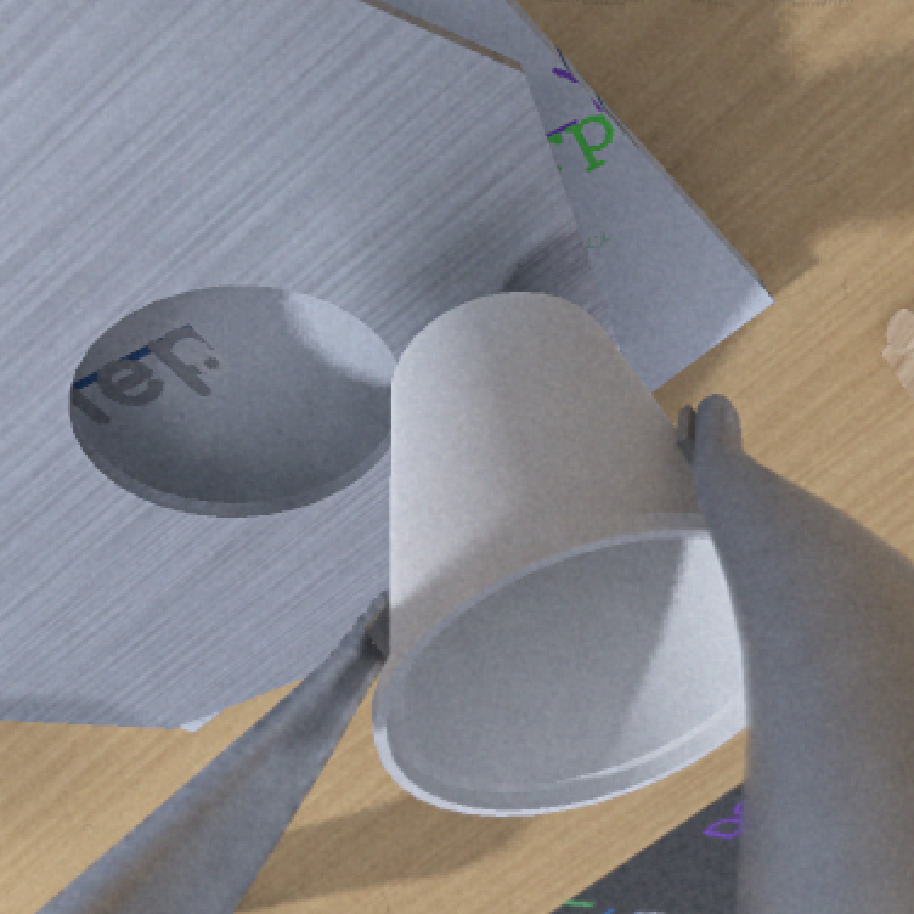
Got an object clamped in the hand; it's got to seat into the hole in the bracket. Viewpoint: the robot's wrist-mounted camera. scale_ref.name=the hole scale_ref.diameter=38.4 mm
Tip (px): [505, 383]
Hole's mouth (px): [246, 411]
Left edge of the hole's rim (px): [74, 434]
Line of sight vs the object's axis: 42 degrees
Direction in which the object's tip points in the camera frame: [-0.33, -0.62, 0.71]
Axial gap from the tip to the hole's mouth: 8.7 mm
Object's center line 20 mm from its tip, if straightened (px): [538, 502]
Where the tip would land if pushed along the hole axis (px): [493, 339]
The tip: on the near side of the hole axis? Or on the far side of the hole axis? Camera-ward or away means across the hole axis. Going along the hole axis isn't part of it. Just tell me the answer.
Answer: Near side
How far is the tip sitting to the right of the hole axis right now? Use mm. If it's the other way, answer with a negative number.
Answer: 30.9
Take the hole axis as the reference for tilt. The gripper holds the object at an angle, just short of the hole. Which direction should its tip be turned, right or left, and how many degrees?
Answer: Right, 2 degrees
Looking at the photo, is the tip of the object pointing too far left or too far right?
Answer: It's pointing too far left.
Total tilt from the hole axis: 2 degrees
